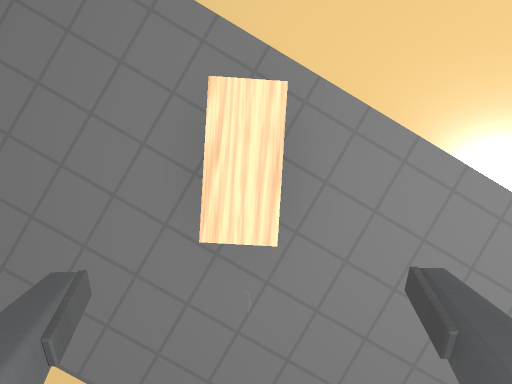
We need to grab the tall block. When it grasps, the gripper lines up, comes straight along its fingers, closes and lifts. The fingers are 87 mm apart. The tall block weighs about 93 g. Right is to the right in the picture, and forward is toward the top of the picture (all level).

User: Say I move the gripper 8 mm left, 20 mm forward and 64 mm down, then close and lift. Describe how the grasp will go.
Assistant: It's held firmly, and lifts cleanly.

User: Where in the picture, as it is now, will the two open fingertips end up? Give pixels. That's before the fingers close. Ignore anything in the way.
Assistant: (125, 196) and (329, 195)

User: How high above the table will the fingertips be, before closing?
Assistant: 63 mm

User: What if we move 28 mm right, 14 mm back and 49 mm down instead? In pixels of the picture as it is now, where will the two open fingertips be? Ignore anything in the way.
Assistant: (209, 285) and (427, 282)

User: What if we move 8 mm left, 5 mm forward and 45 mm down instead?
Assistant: (111, 238) and (339, 236)

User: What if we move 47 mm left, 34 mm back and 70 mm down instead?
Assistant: (41, 320) and (239, 317)

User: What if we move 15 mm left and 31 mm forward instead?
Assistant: (32, 165) and (354, 165)
